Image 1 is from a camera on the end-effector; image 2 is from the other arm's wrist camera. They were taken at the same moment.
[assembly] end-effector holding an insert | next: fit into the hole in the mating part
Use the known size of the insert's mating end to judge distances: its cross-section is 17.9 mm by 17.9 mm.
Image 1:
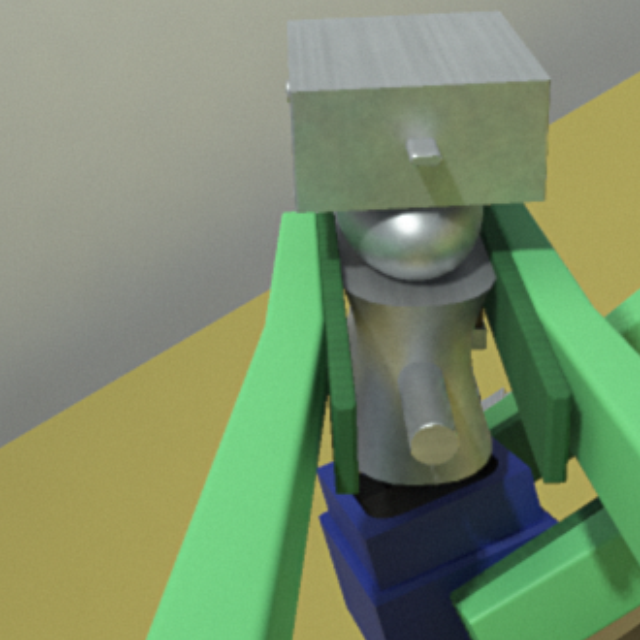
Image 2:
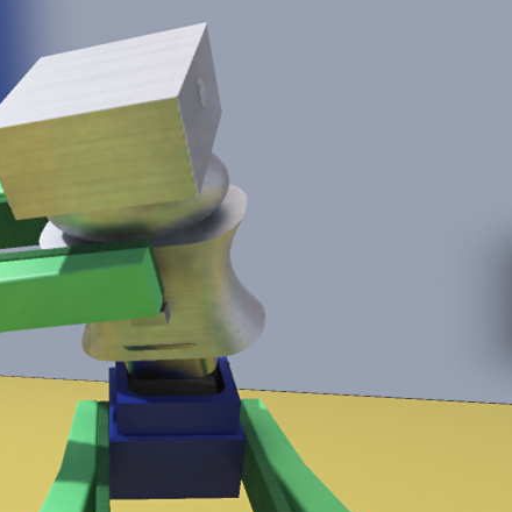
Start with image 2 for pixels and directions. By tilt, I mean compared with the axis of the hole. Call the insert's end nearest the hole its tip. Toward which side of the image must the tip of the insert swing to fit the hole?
Left
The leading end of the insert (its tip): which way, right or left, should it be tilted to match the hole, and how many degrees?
Left, 14.3°
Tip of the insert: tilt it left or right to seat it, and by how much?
Left by 14.3°
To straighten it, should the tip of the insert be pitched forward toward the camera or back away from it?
The tip should be pitched forward toward the camera.
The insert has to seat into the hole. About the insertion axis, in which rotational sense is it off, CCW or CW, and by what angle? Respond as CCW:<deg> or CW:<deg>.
CW:16.1
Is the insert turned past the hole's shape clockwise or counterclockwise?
clockwise
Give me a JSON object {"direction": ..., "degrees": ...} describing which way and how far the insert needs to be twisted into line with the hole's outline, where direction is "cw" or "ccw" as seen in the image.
{"direction": "ccw", "degrees": 16.1}
